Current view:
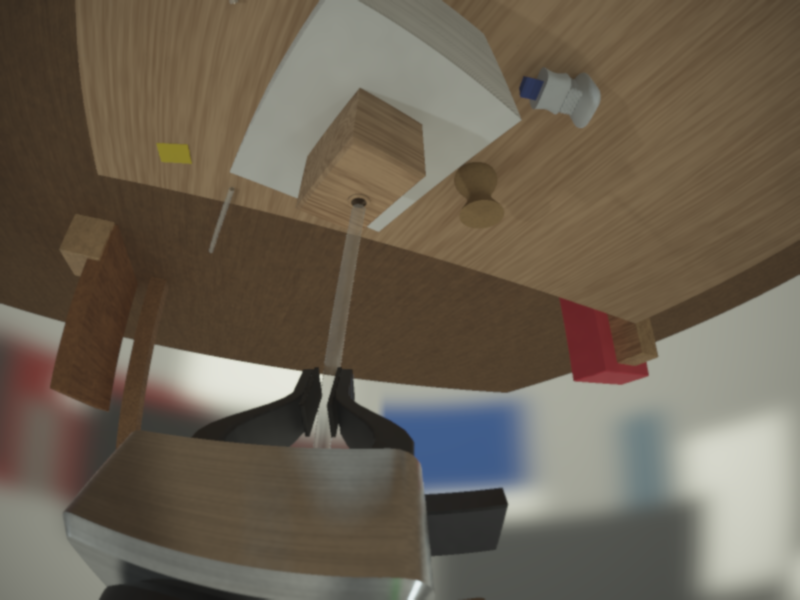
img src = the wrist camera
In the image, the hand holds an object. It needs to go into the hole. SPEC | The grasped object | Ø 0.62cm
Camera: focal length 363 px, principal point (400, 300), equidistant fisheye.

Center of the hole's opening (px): (358, 202)
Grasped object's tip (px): (358, 208)
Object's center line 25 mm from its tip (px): (350, 253)
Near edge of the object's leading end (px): (359, 204)
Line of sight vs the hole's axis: 49°
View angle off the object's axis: 51°
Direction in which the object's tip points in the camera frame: [0.08, -0.90, 0.43]
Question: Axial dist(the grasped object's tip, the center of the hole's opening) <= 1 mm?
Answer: Yes
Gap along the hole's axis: 0.9 mm
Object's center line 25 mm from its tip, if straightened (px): (355, 253)
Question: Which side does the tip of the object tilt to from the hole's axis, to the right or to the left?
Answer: Right
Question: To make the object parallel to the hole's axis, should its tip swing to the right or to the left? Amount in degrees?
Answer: 5° left
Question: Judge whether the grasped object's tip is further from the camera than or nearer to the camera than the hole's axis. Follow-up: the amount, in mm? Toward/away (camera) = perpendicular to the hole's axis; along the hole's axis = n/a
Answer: 3.0 mm further
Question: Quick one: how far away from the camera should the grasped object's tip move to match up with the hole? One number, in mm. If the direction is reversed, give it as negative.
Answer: -3.0
